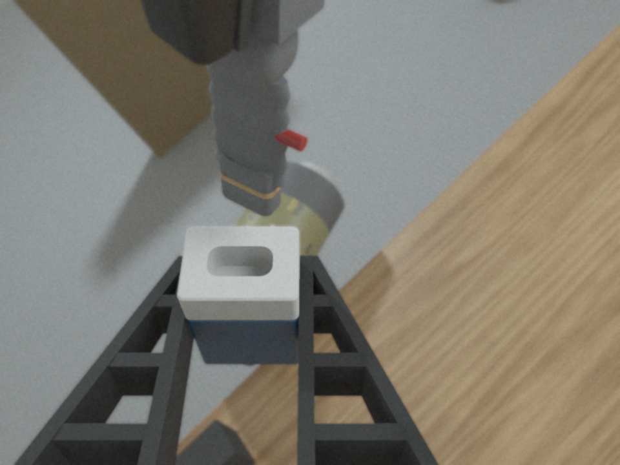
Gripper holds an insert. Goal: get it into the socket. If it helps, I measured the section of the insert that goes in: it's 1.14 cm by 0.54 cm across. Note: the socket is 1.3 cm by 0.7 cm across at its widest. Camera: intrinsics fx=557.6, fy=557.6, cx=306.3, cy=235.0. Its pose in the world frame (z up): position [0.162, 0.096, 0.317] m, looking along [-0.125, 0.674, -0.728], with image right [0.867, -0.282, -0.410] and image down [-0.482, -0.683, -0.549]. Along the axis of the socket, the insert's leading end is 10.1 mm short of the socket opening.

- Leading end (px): (251, 198)
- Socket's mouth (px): (240, 261)
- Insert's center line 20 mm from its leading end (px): (248, 113)
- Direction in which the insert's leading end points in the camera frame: [-0.06, 0.64, 0.77]
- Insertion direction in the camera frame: [0.00, 0.56, 0.83]
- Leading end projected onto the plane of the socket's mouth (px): (255, 229)
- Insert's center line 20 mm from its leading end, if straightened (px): (240, 121)
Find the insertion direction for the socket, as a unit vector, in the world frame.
[-0.38, 0.17, -0.91]
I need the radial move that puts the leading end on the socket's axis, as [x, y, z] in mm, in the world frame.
[-4.7, -6.5, 0.7]
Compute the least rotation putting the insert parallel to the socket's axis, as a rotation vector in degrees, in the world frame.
[4, -5, -2]
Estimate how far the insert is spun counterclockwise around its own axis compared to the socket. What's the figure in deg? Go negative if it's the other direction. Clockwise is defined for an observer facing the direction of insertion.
-31
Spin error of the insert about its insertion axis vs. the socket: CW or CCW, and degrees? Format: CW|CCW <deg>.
CW 31
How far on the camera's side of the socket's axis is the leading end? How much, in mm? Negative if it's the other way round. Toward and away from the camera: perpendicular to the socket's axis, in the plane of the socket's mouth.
-7.0
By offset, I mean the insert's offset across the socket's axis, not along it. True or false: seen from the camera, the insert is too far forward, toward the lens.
False
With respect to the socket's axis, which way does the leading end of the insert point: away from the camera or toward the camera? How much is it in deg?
Toward, 5°
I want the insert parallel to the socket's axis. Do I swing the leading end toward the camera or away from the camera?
Away
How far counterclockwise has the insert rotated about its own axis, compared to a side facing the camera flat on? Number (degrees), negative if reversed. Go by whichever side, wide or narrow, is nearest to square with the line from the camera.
-36
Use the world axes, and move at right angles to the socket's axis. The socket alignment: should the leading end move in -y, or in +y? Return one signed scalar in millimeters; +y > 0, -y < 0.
-6.5
